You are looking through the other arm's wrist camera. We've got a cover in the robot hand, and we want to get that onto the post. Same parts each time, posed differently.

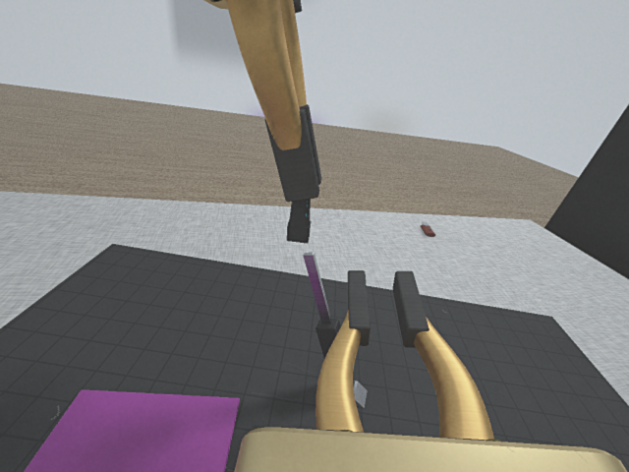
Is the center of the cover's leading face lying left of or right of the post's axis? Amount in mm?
2.9 mm left

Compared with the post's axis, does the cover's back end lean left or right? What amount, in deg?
17.0 deg right

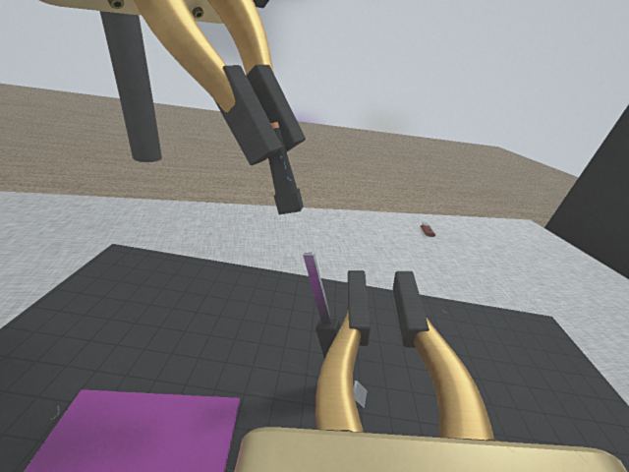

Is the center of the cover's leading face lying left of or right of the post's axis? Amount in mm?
2.4 mm left

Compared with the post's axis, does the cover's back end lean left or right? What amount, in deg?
1.4 deg right

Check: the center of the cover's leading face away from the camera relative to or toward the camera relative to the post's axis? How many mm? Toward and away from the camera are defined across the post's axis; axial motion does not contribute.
3.4 mm toward

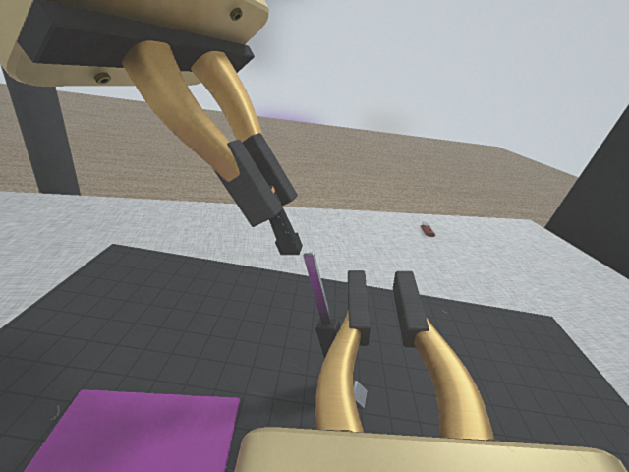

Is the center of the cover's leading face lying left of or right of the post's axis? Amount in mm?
7.5 mm left

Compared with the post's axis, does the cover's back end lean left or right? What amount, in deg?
4.5 deg left

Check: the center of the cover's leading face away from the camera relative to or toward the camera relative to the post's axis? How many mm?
4.3 mm away

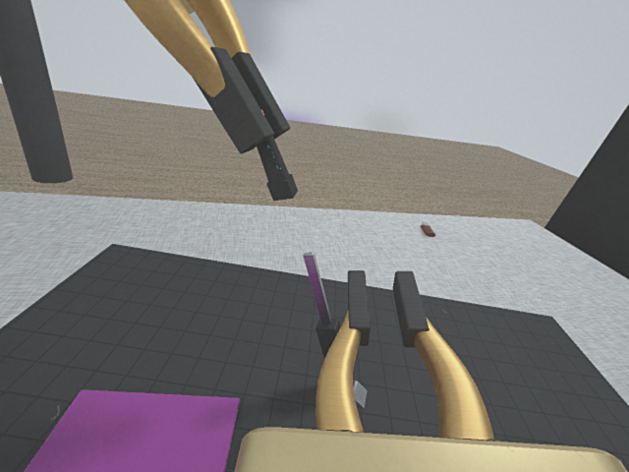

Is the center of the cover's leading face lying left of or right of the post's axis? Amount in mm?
3.1 mm left

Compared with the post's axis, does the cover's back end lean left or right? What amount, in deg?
4.8 deg left

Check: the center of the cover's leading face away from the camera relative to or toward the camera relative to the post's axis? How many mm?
2.0 mm away

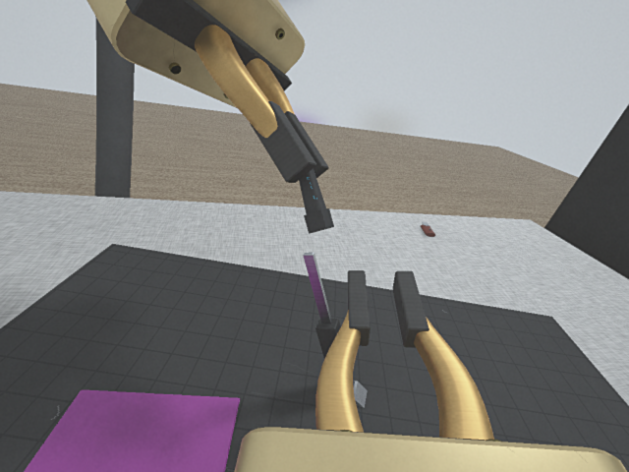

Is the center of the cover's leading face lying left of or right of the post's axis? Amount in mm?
8.5 mm right

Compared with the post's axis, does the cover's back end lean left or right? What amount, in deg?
1.2 deg left

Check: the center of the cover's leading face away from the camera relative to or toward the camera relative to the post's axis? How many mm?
6.6 mm toward

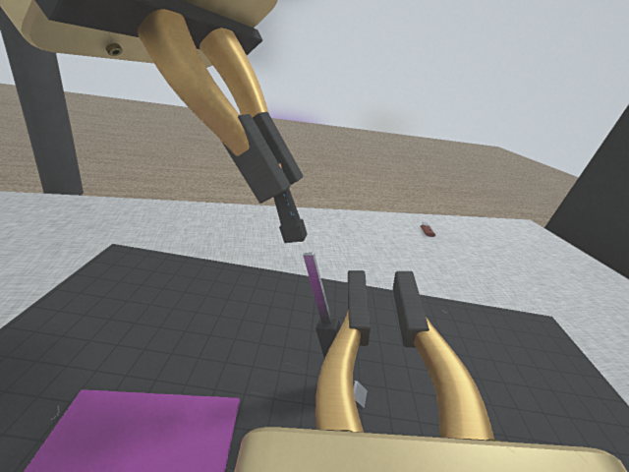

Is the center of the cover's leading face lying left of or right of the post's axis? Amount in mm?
3.9 mm left

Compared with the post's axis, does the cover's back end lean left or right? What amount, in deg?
1.6 deg left

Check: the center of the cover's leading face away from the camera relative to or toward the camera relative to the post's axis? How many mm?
1.6 mm away

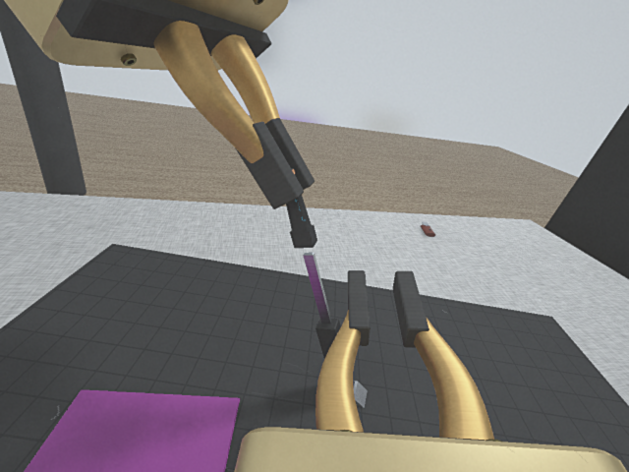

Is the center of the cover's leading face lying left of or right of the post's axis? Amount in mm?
0.0 mm

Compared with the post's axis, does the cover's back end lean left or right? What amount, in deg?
0.0 deg

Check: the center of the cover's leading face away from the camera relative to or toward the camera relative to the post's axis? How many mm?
0.0 mm

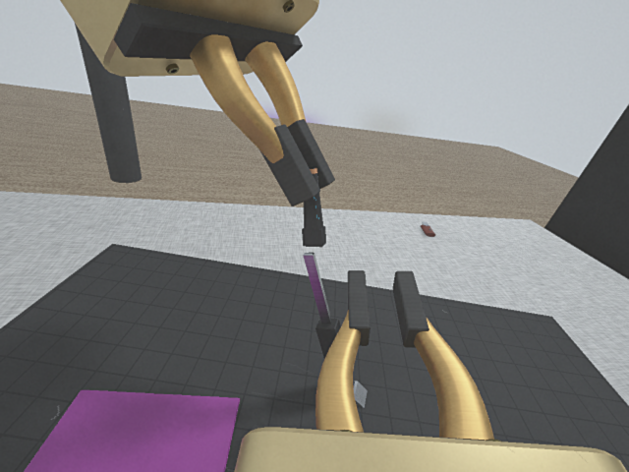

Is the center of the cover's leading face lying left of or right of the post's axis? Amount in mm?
4.1 mm right

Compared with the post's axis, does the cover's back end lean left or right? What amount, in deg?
10.1 deg right

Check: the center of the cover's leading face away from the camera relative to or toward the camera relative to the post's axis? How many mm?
1.8 mm away
